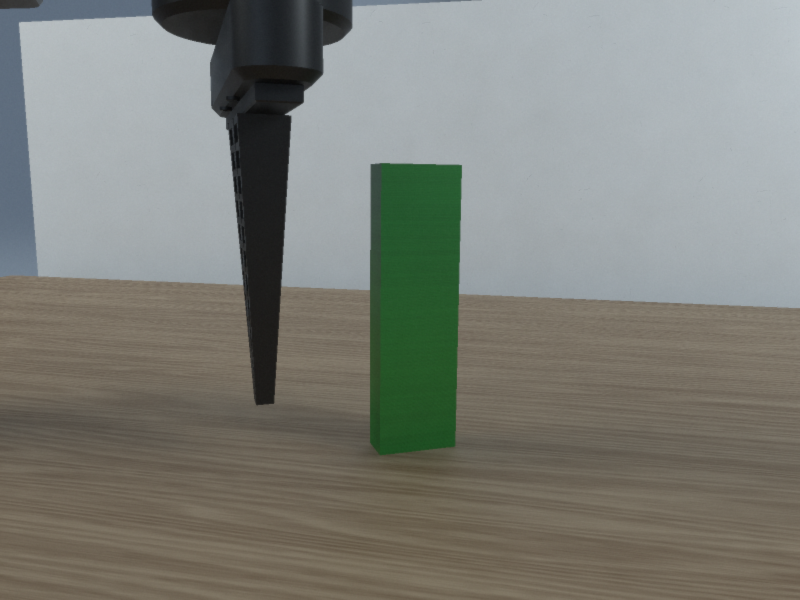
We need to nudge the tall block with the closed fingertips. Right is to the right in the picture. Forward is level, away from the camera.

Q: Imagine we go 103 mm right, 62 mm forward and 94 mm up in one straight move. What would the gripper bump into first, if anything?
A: The tall block
